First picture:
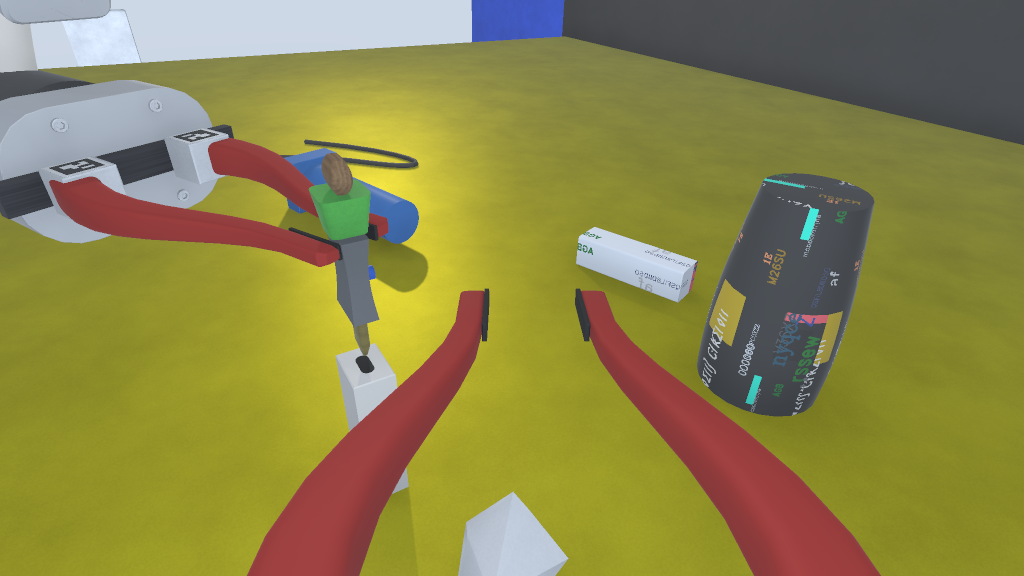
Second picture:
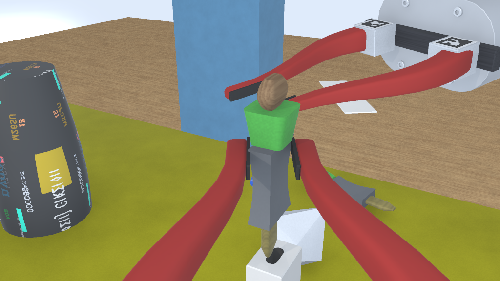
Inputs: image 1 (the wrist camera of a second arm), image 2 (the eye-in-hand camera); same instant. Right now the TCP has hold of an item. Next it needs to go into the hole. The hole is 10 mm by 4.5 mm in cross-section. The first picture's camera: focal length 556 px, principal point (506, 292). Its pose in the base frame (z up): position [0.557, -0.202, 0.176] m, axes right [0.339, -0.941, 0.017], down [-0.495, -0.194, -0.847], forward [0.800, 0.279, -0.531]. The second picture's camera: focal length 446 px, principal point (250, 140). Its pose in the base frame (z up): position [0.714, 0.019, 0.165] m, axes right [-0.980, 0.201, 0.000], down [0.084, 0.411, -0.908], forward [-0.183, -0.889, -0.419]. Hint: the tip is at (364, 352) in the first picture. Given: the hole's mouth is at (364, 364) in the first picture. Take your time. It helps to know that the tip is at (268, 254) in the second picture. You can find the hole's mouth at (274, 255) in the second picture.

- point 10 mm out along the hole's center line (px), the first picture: (361, 340)
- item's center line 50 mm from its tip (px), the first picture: (343, 216)
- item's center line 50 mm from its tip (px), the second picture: (271, 129)
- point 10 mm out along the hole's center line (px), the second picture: (275, 233)
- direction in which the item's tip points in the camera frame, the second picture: [0.00, 0.91, 0.42]
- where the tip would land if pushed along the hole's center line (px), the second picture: (268, 259)
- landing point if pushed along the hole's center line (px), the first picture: (365, 358)
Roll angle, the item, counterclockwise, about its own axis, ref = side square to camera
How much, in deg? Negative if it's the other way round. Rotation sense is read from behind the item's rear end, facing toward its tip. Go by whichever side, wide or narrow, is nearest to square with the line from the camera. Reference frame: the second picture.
-25
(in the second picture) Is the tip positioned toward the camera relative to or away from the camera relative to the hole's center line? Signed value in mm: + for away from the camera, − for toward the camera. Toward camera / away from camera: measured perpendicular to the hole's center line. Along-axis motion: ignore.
-2
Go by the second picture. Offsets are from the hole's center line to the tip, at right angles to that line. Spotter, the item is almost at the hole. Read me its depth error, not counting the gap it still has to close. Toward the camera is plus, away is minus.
+2 mm
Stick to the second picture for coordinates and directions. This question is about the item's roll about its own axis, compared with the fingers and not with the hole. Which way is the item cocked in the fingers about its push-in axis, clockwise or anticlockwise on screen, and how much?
clockwise, 28°
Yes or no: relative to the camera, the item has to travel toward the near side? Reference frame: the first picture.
Yes
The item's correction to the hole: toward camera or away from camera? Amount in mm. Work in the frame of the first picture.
Toward camera, 3 mm.
